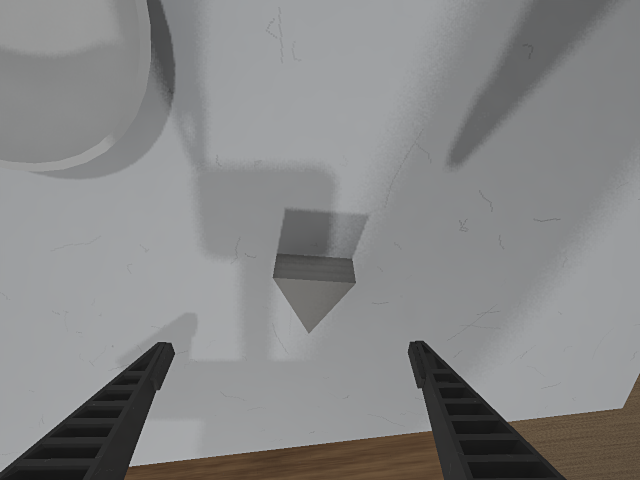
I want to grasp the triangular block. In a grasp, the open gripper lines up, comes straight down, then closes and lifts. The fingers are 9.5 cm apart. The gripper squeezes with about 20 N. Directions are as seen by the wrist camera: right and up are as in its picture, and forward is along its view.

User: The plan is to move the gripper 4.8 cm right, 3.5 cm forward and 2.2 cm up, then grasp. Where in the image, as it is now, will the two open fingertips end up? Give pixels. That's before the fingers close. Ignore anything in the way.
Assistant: (298, 283) and (485, 282)

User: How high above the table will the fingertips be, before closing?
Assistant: 0.5 cm

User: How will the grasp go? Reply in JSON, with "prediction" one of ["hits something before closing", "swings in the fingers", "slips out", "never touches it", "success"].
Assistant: {"prediction": "hits something before closing"}
